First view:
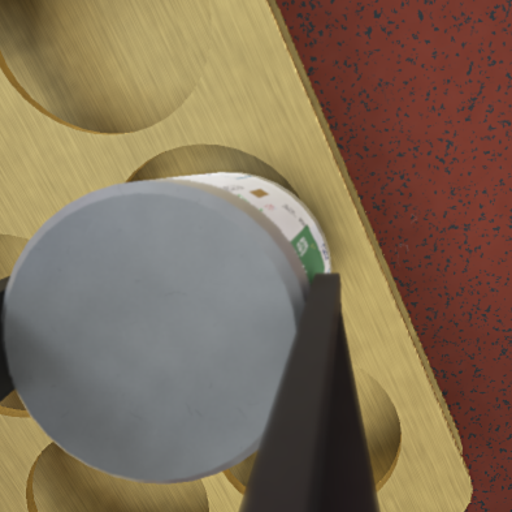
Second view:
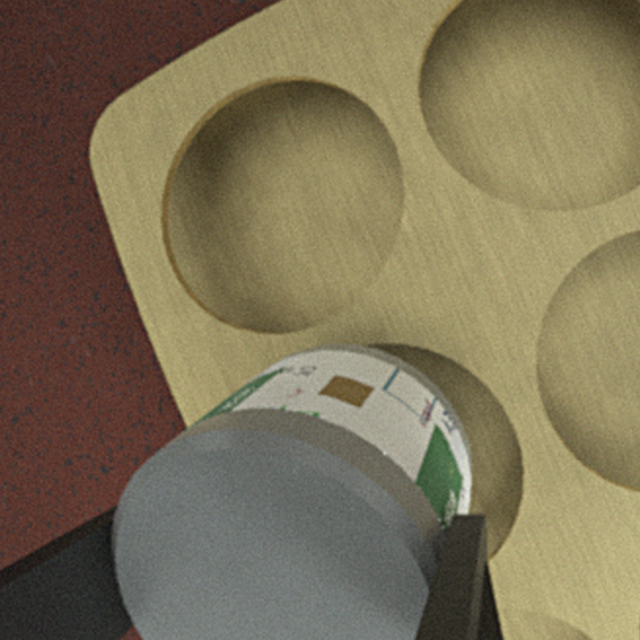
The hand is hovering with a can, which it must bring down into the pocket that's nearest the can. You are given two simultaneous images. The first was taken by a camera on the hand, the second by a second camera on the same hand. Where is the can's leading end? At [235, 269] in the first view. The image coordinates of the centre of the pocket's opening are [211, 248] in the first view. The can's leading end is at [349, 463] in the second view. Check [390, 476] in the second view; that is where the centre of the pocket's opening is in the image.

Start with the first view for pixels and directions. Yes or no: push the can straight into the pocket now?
No. Tilt the can's back end 8° down in the image, pivoting on its leading end. Shift the can 0.0083 m left and 0.0044 m up in the image. Then slide it straight in.
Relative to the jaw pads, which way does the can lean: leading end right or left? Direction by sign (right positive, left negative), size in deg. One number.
0
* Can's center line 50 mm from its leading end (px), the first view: [165, 327]
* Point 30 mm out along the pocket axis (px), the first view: [173, 288]
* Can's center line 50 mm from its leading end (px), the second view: [277, 585]
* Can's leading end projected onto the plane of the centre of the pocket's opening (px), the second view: [355, 457]
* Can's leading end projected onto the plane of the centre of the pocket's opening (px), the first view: [240, 262]
